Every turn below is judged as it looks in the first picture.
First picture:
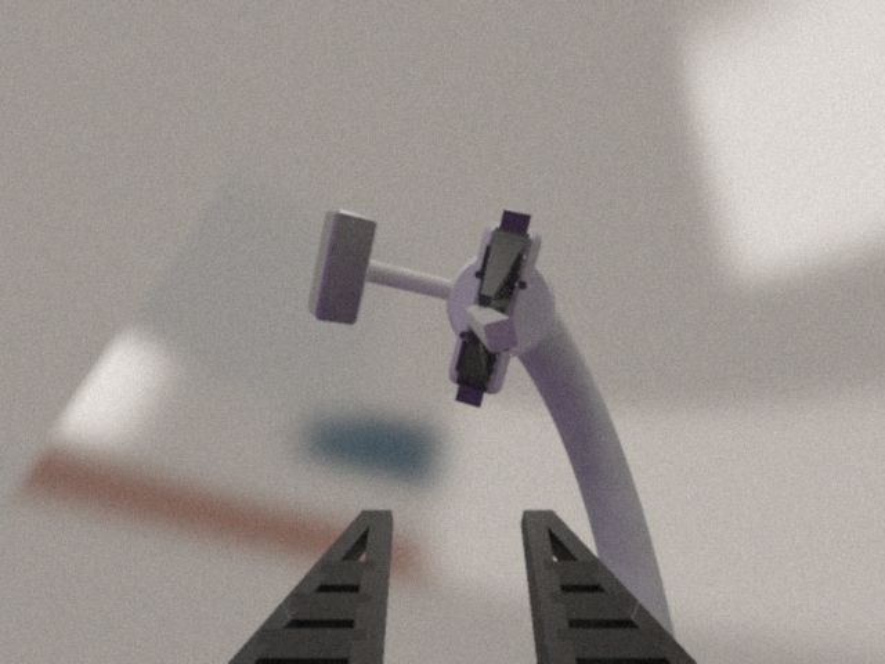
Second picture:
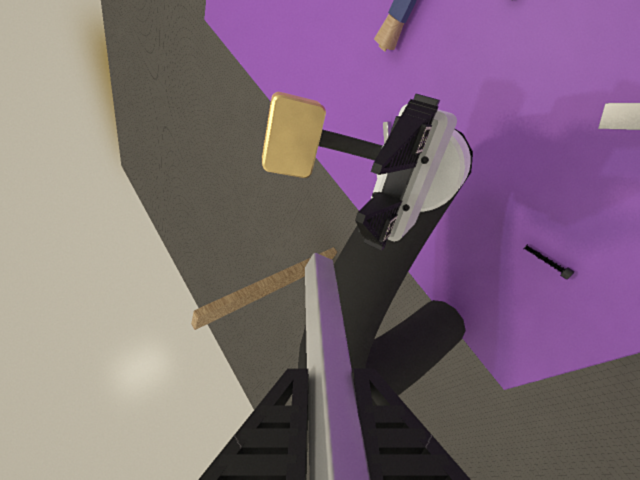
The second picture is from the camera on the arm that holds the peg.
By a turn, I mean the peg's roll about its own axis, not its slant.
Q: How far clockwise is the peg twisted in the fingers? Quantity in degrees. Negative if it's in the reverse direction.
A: -28
